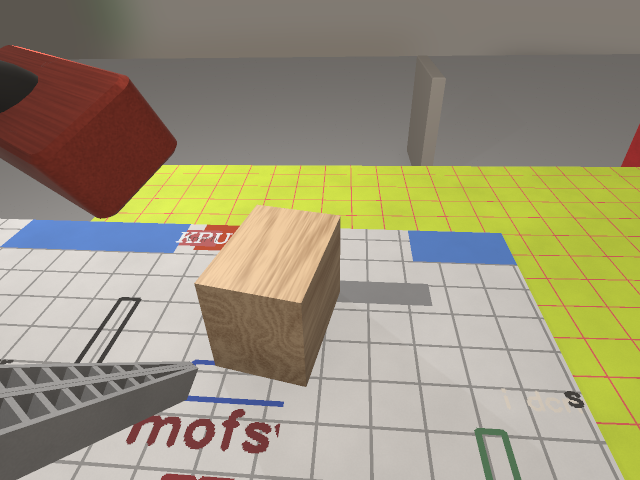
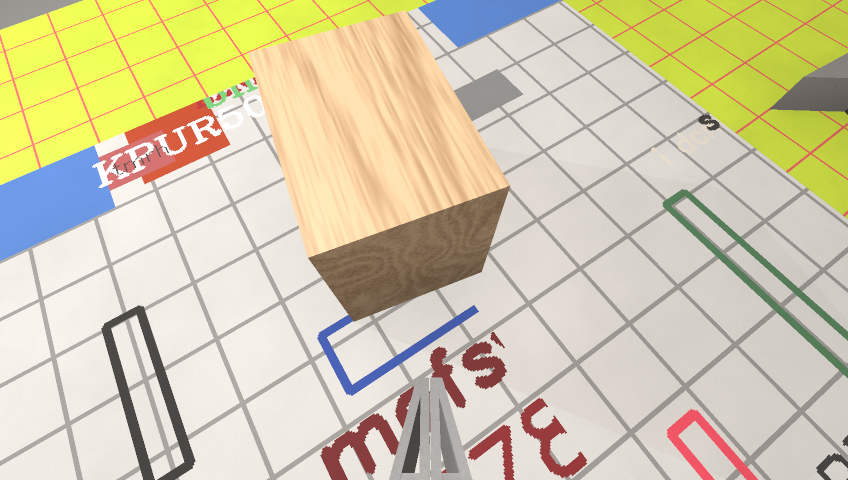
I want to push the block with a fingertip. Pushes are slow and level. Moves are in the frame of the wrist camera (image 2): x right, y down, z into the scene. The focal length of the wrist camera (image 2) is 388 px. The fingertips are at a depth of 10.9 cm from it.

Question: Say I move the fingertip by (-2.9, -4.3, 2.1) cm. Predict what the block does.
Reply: It slides, and turns clockwise by about 10° (seen from above).

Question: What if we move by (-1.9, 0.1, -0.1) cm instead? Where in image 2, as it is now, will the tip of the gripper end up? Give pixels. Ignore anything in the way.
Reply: (360, 405)

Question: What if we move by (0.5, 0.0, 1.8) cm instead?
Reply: (443, 376)

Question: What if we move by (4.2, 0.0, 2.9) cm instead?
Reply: (545, 366)

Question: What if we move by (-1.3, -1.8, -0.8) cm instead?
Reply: (379, 344)
